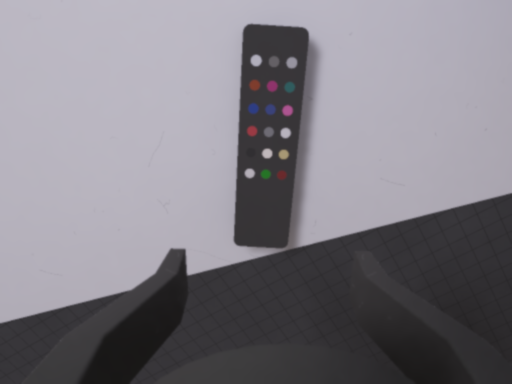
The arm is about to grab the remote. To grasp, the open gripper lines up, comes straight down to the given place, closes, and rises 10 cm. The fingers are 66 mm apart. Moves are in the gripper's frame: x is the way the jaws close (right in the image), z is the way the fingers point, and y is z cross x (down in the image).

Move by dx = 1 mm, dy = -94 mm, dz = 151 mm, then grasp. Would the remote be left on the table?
No.
